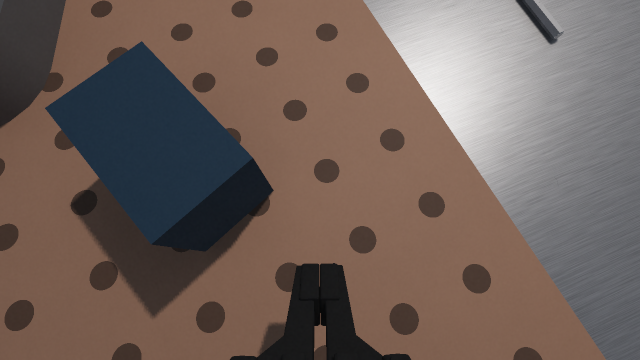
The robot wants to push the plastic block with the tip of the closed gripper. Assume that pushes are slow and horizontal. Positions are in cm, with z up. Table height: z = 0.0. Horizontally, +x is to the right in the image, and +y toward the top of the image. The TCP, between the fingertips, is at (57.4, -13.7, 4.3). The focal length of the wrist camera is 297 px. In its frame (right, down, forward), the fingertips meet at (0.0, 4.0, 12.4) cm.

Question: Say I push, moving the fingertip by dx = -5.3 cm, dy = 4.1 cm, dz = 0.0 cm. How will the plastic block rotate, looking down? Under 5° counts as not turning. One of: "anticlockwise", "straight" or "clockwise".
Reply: straight
